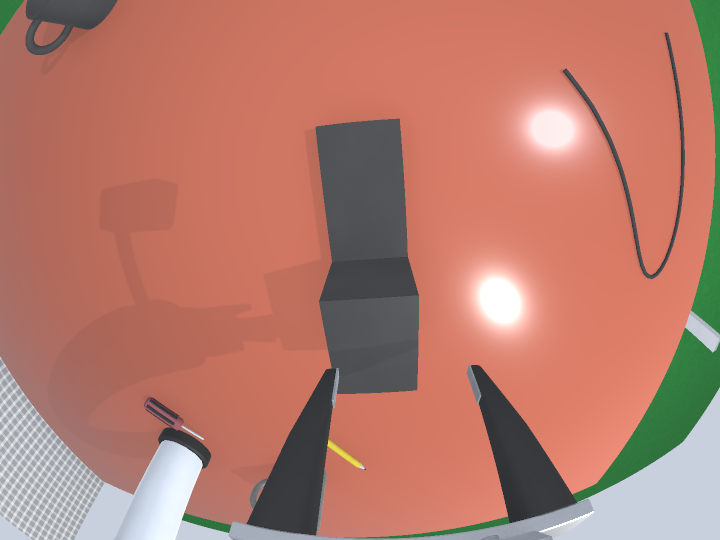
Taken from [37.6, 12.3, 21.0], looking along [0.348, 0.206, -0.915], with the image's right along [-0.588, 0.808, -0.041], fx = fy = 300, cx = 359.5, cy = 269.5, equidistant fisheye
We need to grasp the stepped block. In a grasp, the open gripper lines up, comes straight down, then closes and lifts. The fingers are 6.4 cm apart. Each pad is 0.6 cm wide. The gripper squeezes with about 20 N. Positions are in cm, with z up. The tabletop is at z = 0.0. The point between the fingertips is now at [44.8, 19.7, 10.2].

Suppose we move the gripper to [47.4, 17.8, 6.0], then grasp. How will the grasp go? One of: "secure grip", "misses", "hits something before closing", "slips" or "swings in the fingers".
hits something before closing

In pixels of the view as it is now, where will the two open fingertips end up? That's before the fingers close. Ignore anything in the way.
[298, 335] and [400, 335]

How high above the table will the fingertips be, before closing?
6.0 cm
